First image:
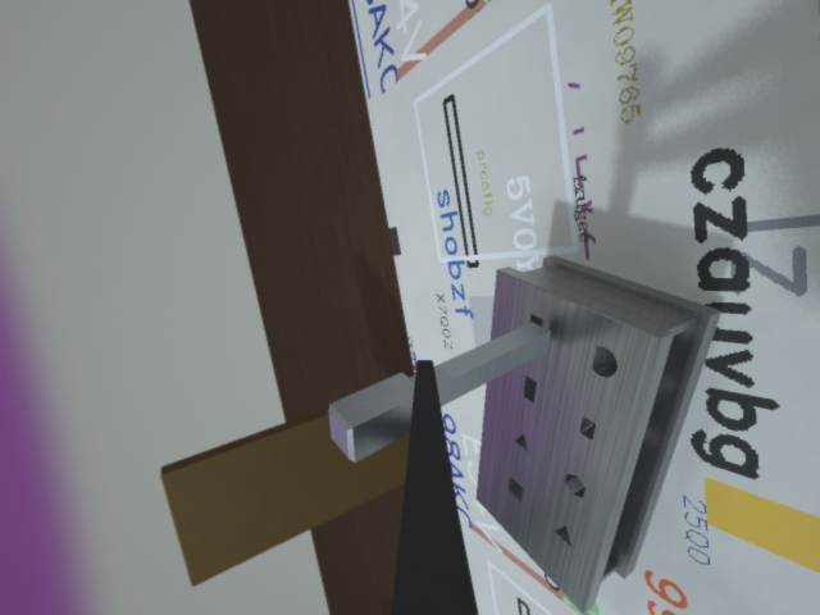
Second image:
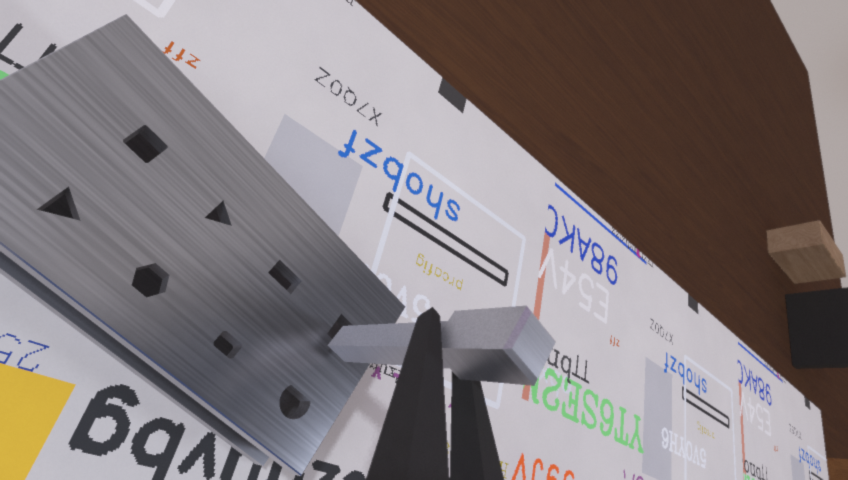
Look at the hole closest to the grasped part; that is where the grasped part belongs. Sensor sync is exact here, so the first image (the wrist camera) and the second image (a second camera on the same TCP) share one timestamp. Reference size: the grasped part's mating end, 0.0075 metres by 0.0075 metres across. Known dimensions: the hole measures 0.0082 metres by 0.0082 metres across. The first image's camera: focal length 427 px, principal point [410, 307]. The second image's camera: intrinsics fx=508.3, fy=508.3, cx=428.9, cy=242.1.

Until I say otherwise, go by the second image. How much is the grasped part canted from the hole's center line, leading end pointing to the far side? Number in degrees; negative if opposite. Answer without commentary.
5
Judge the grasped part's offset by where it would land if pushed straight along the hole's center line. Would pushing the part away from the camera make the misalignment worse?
No
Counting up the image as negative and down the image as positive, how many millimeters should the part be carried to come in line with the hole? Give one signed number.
-3.6 mm
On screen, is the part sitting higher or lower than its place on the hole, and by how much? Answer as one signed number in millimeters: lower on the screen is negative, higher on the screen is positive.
-3.6 mm
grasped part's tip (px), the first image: [539, 336]
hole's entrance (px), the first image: [538, 328]
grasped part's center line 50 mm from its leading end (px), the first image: [422, 393]
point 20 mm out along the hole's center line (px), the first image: [495, 343]
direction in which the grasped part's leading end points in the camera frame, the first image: [0.79, -0.27, 0.55]
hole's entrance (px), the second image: [343, 332]
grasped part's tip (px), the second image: [343, 343]
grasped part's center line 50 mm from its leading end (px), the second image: [448, 344]
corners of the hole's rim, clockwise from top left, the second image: [341, 313], [358, 330], [344, 350], [326, 333]
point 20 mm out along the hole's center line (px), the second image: [380, 326]
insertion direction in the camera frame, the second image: [-0.66, 0.21, 0.73]
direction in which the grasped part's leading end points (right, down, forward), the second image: [-0.60, 0.15, 0.78]
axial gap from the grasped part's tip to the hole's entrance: 4.5 mm
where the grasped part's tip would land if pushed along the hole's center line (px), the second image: [335, 344]
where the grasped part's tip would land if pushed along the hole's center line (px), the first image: [549, 332]
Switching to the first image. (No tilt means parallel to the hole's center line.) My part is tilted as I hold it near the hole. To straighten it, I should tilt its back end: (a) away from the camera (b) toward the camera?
a
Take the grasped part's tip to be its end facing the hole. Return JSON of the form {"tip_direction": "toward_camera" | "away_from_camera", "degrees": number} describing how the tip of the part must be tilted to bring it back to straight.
{"tip_direction": "toward_camera", "degrees": 4}
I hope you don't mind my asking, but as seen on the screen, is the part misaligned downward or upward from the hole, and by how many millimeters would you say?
Downward, 2.6 mm
